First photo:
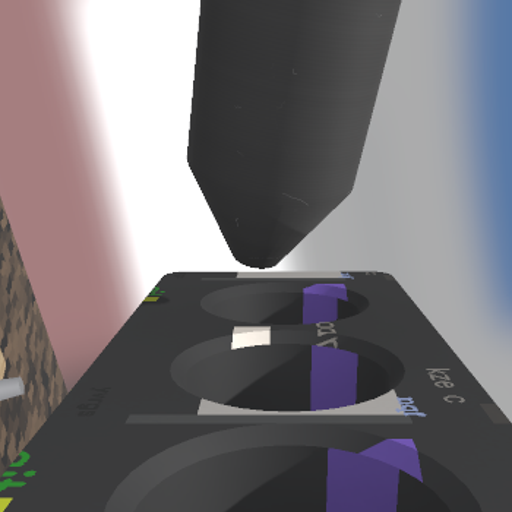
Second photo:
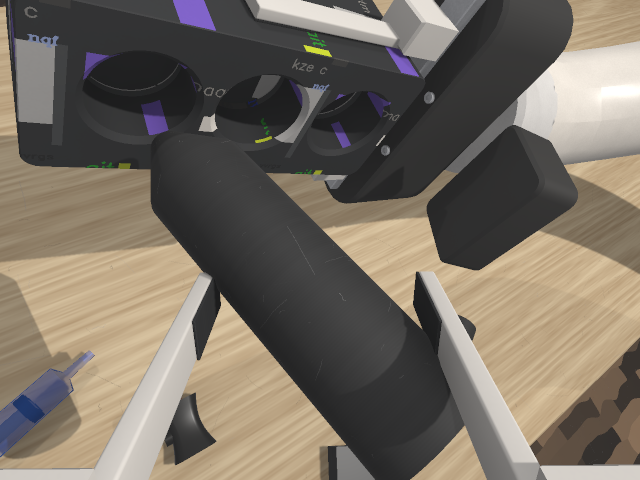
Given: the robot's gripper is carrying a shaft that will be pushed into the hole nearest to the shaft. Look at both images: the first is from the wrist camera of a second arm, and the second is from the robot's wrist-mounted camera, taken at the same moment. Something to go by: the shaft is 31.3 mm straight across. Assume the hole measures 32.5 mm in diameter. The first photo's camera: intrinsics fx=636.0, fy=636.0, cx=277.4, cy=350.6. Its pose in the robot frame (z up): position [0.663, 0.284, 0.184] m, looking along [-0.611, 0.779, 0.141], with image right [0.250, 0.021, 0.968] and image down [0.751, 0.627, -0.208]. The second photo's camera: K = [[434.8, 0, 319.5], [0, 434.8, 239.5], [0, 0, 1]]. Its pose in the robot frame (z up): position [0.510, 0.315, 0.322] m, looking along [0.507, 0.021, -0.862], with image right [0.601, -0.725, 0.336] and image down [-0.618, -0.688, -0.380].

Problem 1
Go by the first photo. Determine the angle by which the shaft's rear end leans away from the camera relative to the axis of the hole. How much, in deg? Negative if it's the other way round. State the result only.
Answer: -19
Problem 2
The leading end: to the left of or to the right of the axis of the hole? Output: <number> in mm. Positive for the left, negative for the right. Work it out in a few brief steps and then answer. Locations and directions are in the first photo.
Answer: Leading end at [255, 256], hole at [284, 300]
Gap along the axis ≈ 10.7 mm
Pushed straight in, it lands at [256, 307]
Its miss has a component of 28.2 px to the left
Scale that way ≈ 4.69 px/mm
Offset = 28.2 / 4.69 = 6.0 mm
Answer: +6.0
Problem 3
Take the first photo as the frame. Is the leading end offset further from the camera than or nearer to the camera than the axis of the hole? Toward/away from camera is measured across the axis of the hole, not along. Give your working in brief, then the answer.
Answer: The first photo: leading end at [255, 256], hole at [284, 300]
The second photo: leading end at [164, 143], hole at [143, 102]
Let g be the gap along the axis, d the offset away from the first photo's camera, and s the offset to the right in the first photo
s ≈ -6.0 mm
In the first photo it looks 9.0 mm out along the axis: 0.97 g + 0.25 d + 0.01 s = 9.0
In the second photo it looks 2.9 mm across the axis (right is positive): -0.94 d + 0.34 s = 2.9
Solving: g = 10.7 mm, d = -5.3 mm
Answer: nearer
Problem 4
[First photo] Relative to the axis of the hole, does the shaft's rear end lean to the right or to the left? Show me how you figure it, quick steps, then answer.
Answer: Leading end at [255, 256]
30 mm back along its center line: [281, 107]
If it were straight, that would be at [254, 98]
The difference has a component of 27.7 px to the right
At about 5.49 px/mm, that's 27.7 / 5.49 = 5.0 mm
Its rear end leans asin(5.0 / 30) = 10° that way, so its leading end points to the left
Answer: right
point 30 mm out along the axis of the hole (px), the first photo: [285, 156]
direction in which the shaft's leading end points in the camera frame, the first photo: [-0.17, 0.78, 0.60]
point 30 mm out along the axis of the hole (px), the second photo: [164, 180]
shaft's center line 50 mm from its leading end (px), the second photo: [265, 254]
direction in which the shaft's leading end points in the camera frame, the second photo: [-0.66, -0.67, 0.32]
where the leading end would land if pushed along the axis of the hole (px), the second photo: [157, 118]
